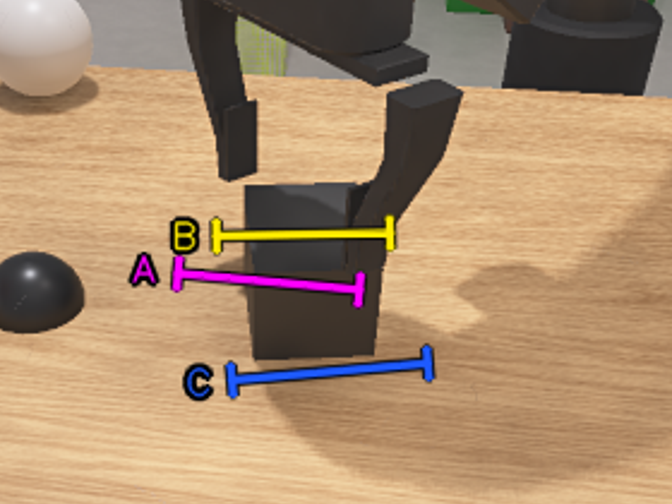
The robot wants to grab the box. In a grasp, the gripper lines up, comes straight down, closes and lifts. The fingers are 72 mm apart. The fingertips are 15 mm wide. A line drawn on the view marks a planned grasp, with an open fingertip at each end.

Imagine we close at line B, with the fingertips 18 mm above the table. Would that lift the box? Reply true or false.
true
